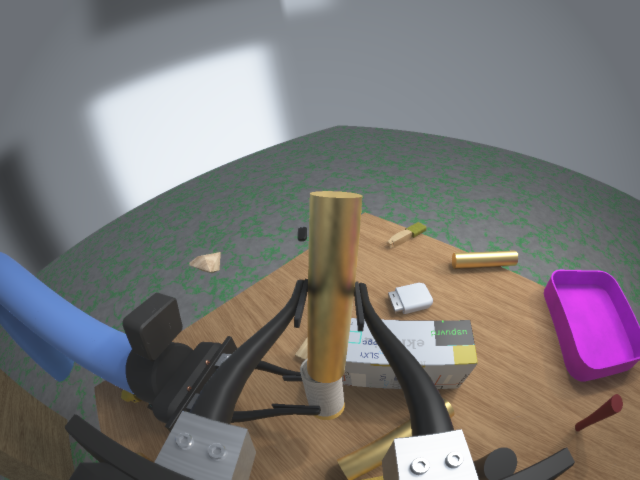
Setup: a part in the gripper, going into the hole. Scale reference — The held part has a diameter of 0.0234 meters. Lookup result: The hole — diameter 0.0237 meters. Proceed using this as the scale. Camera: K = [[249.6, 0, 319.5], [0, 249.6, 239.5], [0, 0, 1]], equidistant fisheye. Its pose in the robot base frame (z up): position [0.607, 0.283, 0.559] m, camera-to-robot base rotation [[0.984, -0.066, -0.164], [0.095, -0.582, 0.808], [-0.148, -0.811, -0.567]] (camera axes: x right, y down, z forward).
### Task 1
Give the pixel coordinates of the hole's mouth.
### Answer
(320, 367)

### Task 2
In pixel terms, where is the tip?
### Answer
(325, 369)

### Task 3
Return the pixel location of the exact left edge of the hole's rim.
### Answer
(302, 370)

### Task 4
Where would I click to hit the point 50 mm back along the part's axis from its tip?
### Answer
(330, 303)

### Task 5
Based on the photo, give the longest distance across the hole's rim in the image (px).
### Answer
37 px

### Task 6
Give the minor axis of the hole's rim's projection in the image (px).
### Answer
25 px

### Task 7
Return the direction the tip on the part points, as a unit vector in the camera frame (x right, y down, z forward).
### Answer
[-0.03, 0.95, 0.30]

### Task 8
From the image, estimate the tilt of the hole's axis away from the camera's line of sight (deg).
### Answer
44 degrees

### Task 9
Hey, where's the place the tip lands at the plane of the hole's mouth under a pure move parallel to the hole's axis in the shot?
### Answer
(326, 371)

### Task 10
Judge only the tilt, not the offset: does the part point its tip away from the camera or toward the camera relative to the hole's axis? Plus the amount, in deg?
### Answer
away, 1 degree

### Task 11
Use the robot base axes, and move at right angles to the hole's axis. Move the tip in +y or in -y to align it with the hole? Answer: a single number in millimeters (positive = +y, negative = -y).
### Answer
+3.3

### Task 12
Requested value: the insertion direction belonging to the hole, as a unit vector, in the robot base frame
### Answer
[0.00, -0.30, -0.95]

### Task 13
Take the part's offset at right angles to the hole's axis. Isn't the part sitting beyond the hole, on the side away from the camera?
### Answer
No

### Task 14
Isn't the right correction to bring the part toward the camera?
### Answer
No

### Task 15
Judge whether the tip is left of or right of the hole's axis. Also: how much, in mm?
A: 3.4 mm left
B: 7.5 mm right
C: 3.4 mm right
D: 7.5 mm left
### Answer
C

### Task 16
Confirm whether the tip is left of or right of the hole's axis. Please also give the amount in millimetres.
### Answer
right, 3.4 mm

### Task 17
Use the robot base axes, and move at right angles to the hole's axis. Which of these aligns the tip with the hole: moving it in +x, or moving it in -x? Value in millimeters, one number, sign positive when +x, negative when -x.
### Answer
-4.3

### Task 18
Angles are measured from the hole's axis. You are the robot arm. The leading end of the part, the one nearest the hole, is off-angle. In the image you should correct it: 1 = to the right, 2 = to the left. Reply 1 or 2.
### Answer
1

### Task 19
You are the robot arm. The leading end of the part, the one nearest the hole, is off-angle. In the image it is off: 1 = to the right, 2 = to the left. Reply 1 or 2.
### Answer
2

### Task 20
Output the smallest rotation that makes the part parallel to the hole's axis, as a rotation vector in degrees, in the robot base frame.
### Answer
[1, -8, 2]

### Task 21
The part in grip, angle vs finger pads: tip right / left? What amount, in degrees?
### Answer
0 degrees

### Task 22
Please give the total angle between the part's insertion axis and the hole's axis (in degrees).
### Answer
8 degrees
